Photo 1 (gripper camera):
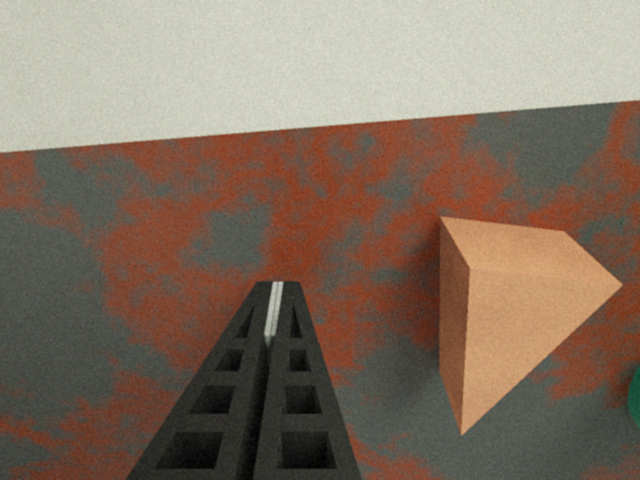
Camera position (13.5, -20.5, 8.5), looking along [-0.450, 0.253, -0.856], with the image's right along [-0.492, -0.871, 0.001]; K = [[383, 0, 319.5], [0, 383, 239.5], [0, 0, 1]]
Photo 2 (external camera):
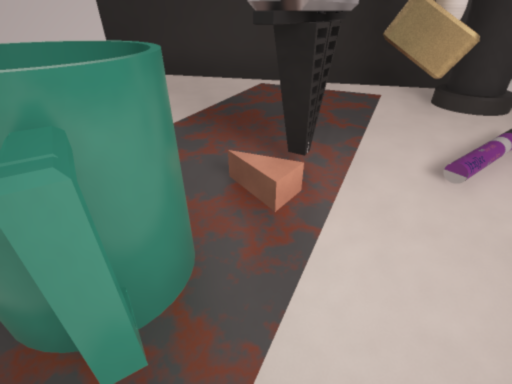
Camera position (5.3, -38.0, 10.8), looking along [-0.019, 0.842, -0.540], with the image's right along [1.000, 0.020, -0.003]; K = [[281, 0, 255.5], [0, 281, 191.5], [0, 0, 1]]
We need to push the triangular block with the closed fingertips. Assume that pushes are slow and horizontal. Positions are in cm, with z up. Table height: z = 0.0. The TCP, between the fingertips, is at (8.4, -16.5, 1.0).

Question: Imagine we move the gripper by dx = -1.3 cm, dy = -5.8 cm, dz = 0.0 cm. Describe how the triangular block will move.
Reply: It slides, and turns clockwise by about 50° (seen from above).

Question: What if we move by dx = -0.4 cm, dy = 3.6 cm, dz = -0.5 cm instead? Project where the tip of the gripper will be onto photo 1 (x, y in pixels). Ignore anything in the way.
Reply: (184, 349)
